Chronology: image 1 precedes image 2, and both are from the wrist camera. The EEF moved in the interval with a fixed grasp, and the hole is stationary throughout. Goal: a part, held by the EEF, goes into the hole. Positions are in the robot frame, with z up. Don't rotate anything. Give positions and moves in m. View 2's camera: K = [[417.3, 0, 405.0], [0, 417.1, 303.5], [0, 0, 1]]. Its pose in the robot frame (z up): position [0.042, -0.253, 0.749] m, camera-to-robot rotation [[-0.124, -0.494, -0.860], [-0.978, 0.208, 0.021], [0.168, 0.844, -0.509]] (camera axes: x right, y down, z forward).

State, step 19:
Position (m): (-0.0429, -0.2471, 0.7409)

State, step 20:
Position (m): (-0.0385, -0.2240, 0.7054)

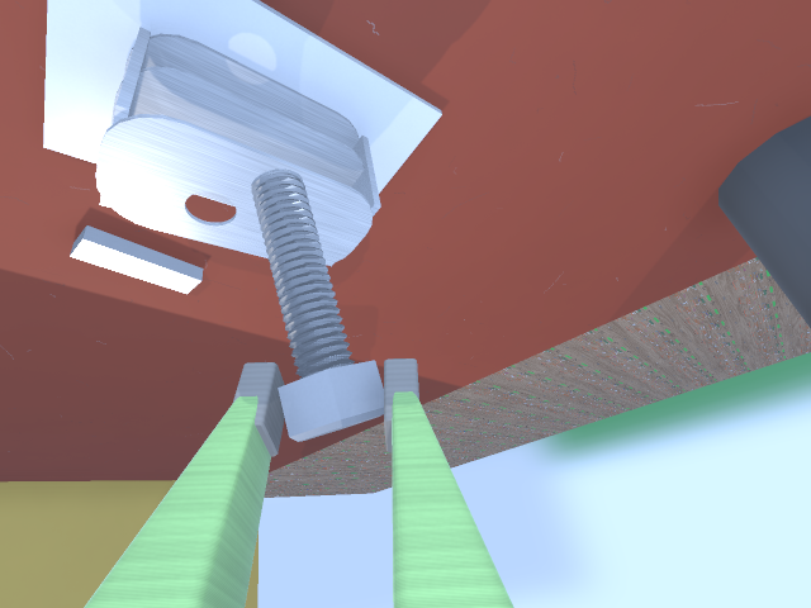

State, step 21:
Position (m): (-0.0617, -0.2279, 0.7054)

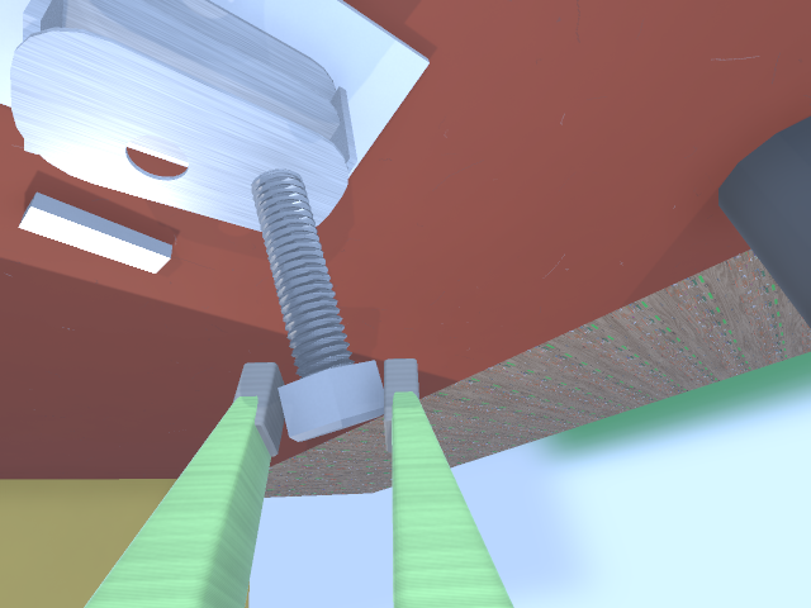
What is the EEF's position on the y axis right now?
-0.2279 m
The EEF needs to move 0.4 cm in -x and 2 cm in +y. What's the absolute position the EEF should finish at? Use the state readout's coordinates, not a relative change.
(-0.0657, -0.2079, 0.7054)
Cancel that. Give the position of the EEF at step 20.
(-0.0385, -0.2240, 0.7054)
